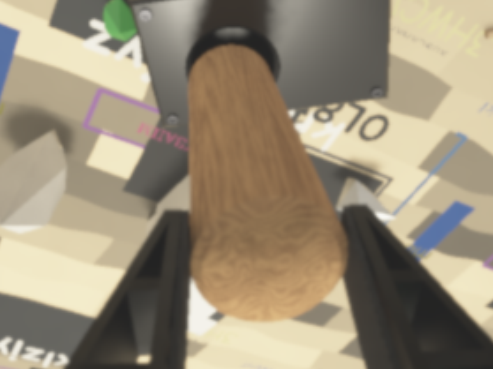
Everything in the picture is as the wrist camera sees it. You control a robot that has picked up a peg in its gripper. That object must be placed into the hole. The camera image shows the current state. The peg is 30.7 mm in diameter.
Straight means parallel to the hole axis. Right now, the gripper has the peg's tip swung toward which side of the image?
Left
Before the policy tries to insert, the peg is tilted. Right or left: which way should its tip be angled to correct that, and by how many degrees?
Right, 4 degrees
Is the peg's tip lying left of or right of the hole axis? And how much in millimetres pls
1.4 mm left
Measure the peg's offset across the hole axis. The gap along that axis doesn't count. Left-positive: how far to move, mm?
-1.4 mm
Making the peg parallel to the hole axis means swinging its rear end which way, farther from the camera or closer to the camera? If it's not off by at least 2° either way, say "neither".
farther
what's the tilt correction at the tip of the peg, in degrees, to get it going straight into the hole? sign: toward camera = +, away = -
+10°
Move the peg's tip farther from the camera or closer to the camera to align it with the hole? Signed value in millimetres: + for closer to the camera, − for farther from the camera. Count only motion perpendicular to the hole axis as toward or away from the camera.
0.1
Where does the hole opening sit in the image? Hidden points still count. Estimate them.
(233,68)
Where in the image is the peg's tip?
(229,82)
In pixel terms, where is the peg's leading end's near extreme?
(227,48)
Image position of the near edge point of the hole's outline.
(231,30)
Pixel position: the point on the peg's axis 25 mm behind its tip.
(236,111)
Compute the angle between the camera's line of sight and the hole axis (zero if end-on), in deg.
31
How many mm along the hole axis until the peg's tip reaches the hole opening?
9.9 mm
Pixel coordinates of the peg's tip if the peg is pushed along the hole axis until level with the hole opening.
(229,69)
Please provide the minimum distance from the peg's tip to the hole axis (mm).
1.4
